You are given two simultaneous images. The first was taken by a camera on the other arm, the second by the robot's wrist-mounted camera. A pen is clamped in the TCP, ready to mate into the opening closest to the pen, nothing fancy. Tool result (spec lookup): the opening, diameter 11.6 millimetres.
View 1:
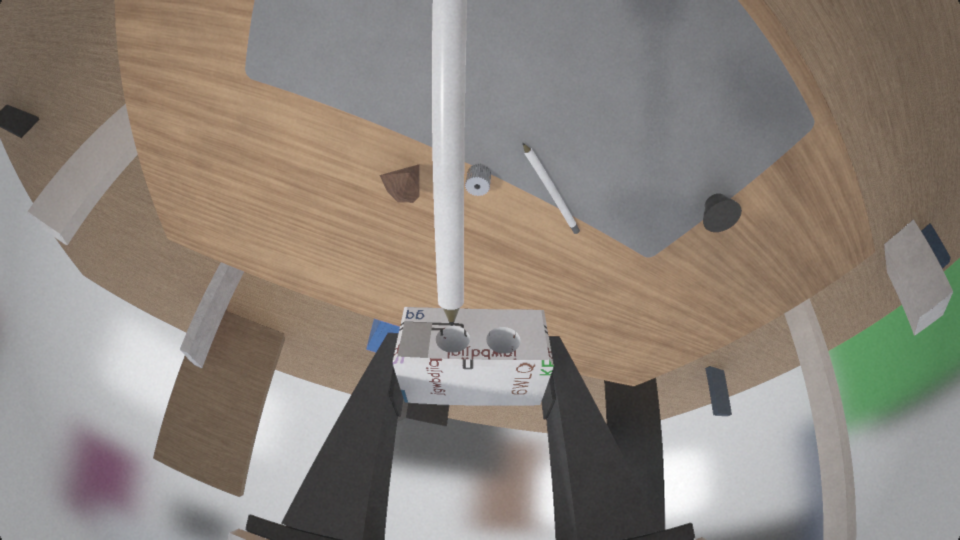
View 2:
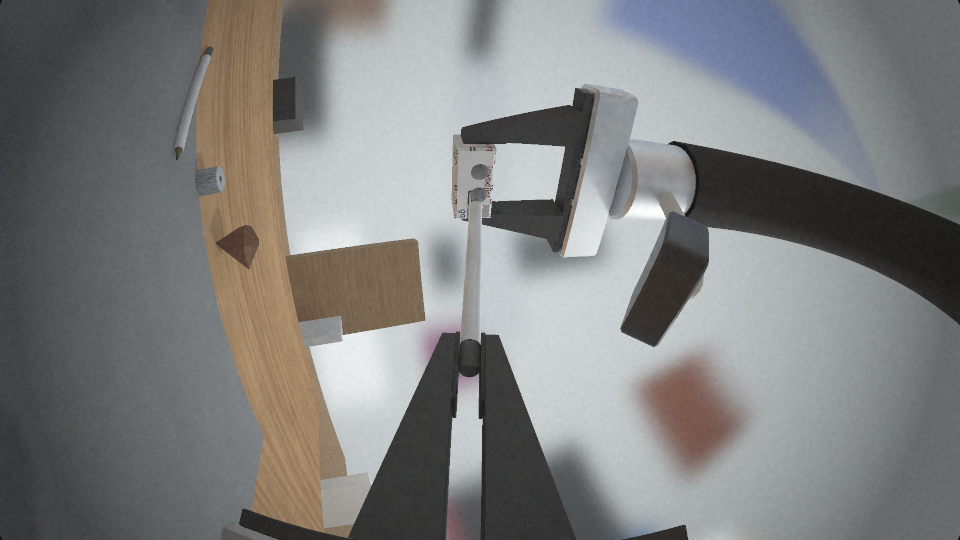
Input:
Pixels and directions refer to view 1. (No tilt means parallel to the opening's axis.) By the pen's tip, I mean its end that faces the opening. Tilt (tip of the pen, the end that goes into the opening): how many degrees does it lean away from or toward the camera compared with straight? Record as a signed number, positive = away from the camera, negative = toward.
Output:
-8°

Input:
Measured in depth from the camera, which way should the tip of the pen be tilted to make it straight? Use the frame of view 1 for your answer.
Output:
Away from the camera

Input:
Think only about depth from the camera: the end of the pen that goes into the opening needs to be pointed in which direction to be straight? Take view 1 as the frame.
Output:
Away from the camera

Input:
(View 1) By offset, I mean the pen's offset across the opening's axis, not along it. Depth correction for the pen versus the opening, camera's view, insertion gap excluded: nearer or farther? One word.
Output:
nearer

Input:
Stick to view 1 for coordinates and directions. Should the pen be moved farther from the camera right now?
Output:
No
